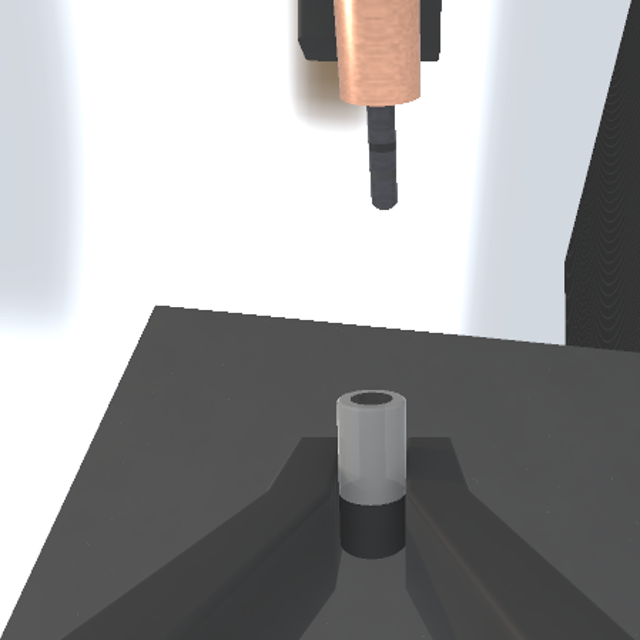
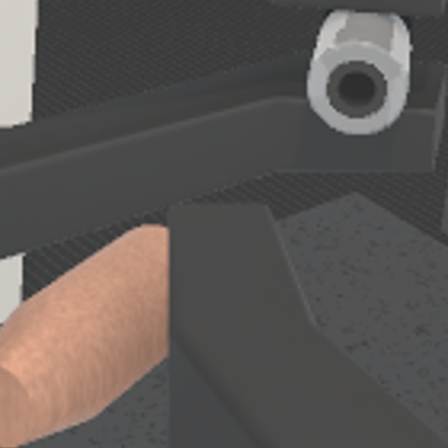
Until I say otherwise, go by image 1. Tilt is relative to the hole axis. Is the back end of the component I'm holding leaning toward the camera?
Yes.
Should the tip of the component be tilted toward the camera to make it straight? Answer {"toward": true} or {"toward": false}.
{"toward": true}
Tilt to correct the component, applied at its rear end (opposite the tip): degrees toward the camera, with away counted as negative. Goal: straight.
-20.7°
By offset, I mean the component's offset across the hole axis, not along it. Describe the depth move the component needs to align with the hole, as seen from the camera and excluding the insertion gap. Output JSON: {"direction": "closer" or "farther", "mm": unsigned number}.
{"direction": "farther", "mm": 8.5}
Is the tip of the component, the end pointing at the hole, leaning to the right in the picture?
Yes
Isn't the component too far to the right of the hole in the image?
Yes
